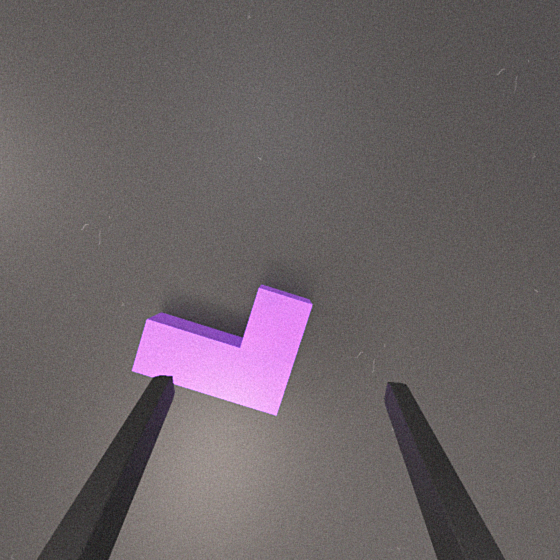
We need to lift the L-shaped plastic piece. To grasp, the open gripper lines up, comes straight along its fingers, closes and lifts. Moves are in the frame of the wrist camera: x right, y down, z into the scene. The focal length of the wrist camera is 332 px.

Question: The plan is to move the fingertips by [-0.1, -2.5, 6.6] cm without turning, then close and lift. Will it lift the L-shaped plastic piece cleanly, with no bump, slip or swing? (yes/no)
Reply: yes
